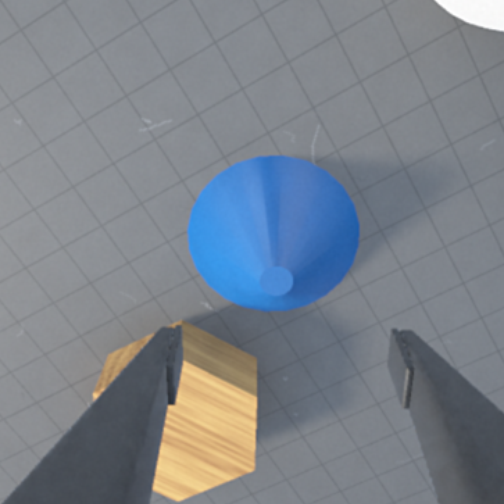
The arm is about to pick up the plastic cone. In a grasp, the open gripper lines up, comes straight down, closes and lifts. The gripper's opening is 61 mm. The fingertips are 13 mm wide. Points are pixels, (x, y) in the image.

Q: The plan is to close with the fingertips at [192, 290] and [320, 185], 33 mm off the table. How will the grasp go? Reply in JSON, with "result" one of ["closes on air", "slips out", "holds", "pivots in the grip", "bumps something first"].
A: {"result": "closes on air"}
